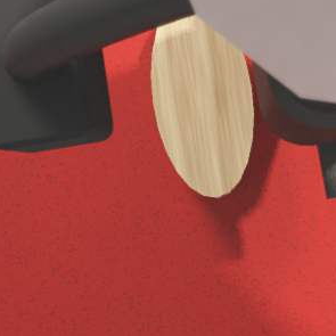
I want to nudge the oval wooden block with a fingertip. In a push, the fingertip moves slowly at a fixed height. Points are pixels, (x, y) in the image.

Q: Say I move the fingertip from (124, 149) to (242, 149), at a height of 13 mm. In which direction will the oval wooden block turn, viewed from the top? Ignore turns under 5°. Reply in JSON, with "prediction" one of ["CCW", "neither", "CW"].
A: {"prediction": "CCW"}
